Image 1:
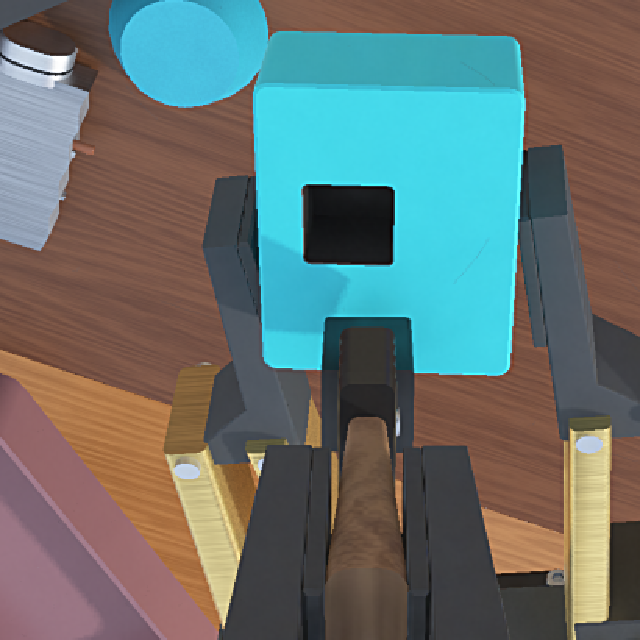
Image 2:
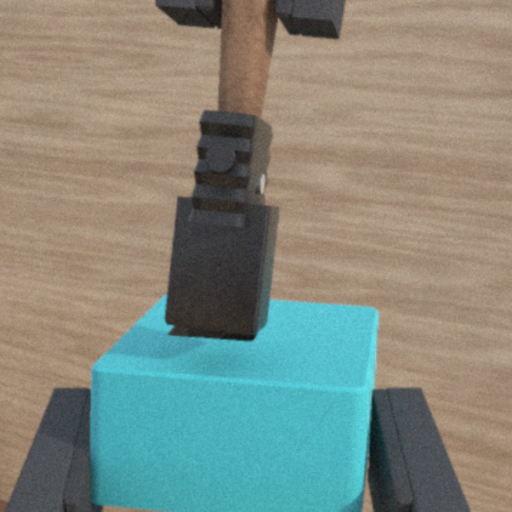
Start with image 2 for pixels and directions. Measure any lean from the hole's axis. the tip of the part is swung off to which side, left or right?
left
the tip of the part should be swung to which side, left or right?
right
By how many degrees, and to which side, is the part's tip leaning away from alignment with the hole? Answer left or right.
4 degrees, left
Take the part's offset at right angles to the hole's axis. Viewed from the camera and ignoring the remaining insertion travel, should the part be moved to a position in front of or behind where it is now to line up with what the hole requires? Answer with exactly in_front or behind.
behind
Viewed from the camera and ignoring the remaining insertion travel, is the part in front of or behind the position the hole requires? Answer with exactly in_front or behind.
in_front
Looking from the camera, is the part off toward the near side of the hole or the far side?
Near side
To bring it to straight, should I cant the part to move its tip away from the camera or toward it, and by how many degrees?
Tip away from the camera, 8°
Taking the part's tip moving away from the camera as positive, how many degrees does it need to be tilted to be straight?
8°
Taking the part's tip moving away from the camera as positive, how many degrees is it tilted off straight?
-8°
